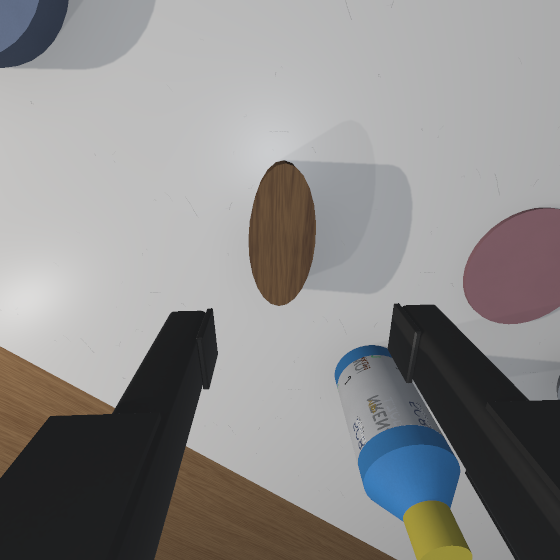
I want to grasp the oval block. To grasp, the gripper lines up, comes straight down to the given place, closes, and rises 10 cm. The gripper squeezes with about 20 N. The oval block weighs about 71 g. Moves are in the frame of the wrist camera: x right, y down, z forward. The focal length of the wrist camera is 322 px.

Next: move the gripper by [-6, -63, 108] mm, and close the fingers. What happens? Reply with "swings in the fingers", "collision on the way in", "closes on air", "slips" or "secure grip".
secure grip

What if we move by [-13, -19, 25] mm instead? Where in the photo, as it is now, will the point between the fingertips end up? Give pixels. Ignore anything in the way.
[268, 277]

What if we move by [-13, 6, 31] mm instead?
[269, 332]

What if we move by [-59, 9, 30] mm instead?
[169, 338]

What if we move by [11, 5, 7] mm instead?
[331, 339]

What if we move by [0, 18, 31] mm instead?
[298, 357]

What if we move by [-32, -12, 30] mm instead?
[228, 292]

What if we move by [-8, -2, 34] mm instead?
[282, 314]

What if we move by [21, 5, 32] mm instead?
[343, 330]
